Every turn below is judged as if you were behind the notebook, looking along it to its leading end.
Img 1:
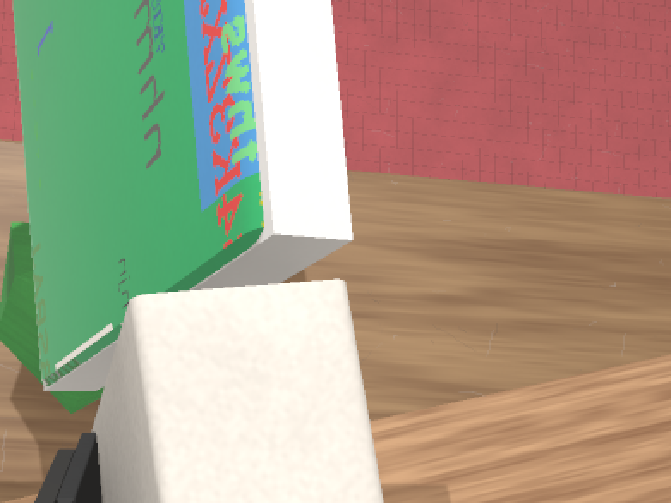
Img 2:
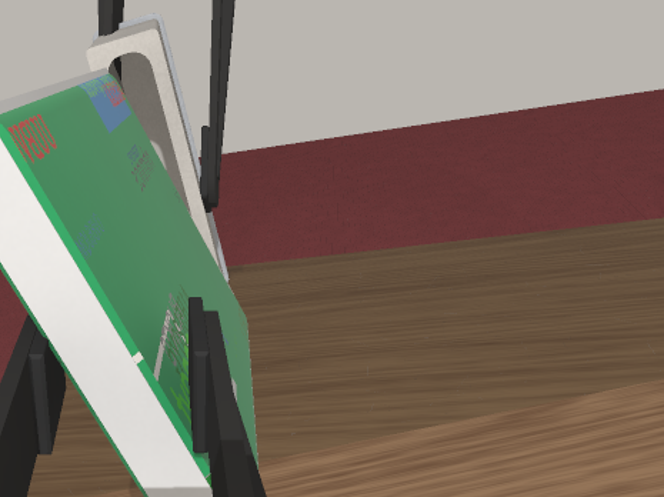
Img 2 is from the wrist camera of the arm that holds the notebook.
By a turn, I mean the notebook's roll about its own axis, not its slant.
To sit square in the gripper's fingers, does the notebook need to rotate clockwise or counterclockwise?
clockwise
